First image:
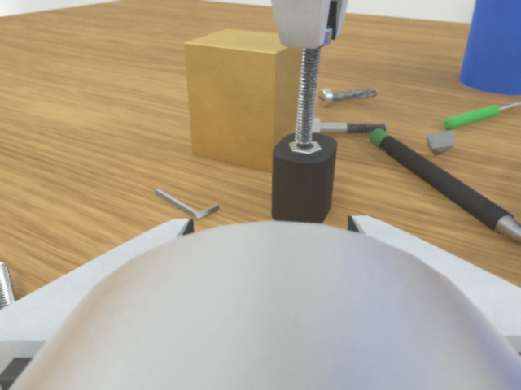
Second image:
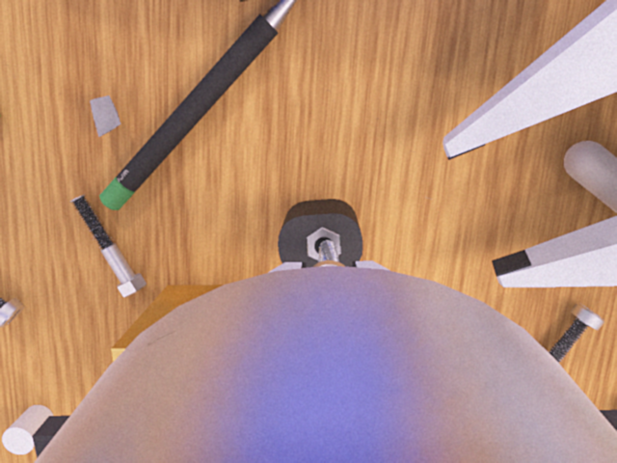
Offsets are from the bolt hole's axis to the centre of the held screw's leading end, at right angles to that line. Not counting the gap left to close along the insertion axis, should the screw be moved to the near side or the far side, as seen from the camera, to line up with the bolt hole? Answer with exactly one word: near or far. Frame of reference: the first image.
far

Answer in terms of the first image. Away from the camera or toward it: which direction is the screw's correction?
Away from the camera.

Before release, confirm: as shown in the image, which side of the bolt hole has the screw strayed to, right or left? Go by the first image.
Left

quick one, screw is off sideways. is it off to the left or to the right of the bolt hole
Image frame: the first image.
to the left

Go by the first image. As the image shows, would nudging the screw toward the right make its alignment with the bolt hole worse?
No

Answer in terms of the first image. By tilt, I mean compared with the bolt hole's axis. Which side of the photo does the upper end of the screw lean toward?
The right.
